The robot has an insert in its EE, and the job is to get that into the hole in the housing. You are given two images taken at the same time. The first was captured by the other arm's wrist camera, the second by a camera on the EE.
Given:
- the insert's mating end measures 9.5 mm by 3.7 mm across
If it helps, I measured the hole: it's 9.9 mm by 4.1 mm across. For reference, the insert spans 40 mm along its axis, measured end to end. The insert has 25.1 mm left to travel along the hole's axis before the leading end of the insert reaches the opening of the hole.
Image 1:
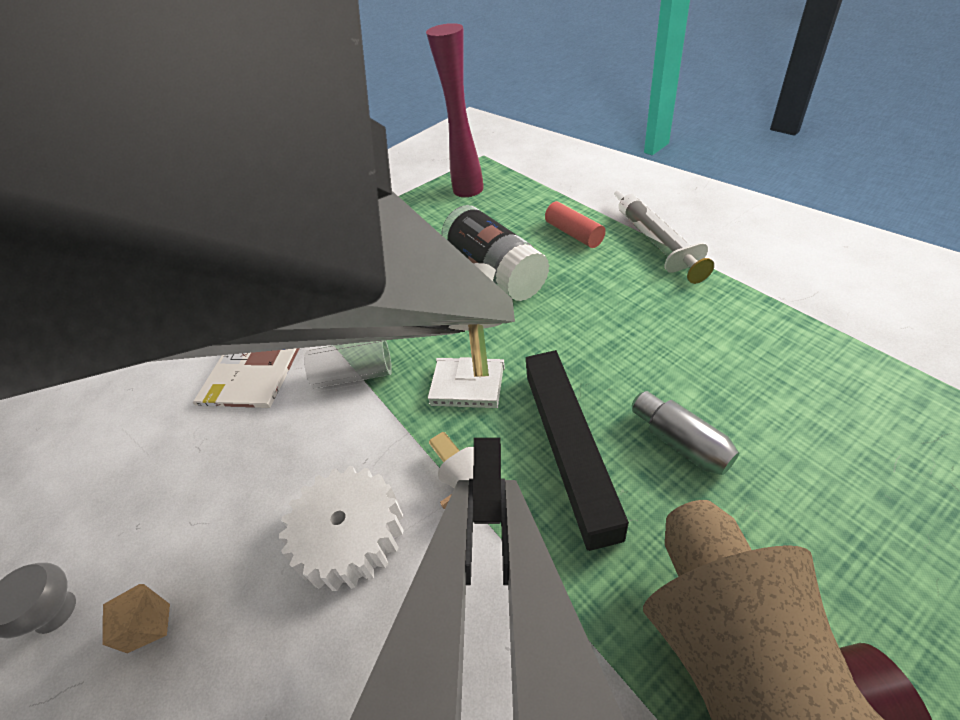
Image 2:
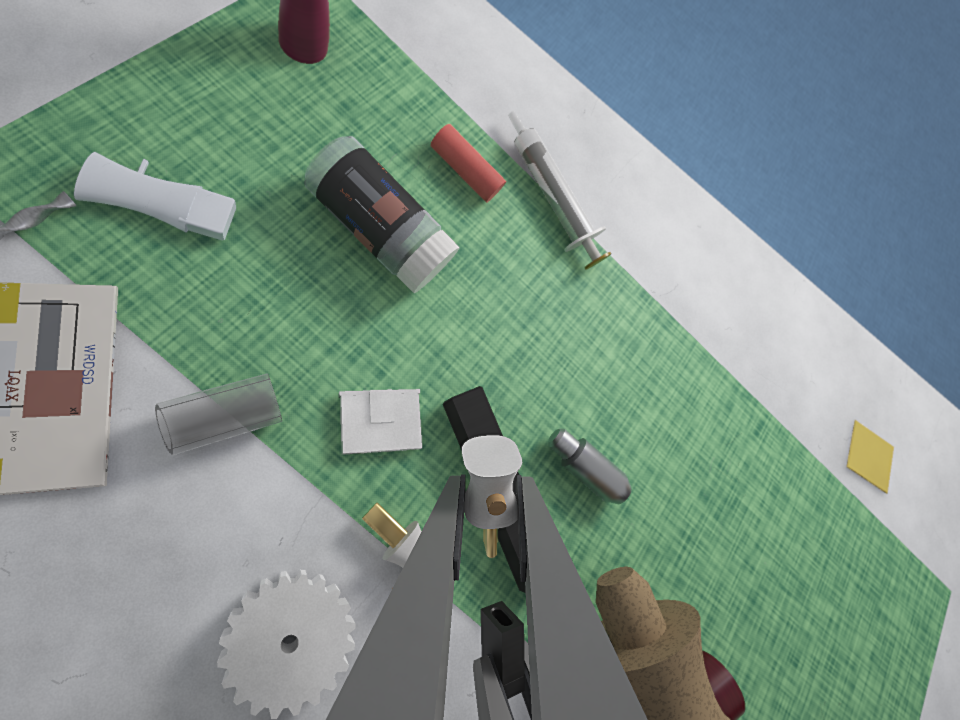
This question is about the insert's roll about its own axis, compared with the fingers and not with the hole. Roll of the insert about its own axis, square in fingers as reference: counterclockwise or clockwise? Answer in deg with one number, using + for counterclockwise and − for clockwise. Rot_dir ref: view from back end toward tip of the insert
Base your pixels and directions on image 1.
10.8

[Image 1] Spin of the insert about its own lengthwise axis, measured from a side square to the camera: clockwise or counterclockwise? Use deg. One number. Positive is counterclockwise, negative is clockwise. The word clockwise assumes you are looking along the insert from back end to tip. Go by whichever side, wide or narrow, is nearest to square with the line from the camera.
-19.4

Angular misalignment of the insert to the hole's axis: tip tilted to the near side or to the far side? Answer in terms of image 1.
Far side

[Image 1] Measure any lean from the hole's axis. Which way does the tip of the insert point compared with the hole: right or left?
Right

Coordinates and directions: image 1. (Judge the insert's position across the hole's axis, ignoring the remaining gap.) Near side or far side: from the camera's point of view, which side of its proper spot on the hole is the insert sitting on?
Far side

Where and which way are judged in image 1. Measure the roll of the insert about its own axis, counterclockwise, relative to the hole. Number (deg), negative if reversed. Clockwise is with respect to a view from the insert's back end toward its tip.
-20.0

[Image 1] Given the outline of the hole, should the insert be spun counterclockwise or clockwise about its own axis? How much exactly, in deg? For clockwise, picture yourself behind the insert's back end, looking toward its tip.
Counterclockwise, 20.0°
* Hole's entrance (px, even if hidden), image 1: [487, 441]
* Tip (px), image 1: [481, 376]
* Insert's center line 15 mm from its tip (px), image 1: [477, 336]
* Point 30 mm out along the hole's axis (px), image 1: [487, 360]
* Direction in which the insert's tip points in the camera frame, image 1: [0.12, 0.99, -0.10]
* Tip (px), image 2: [490, 547]
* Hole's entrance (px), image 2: [501, 616]
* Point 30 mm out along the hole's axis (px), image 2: [500, 538]
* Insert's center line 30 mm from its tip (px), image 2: [491, 479]
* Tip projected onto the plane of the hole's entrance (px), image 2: [491, 612]
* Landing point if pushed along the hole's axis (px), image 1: [481, 444]

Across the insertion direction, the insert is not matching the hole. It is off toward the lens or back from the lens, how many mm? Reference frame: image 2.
Back from the lens, 2.3 mm.
